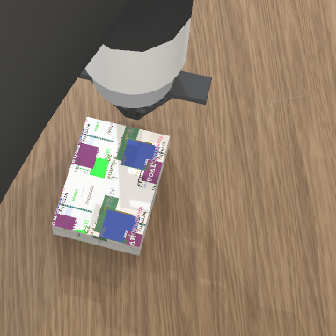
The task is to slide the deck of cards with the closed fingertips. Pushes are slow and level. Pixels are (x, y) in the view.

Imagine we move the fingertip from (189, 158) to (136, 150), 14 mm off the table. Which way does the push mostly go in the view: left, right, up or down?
left

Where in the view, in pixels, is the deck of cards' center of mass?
(112, 184)

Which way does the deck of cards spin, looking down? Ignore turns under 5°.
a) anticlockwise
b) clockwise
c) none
a
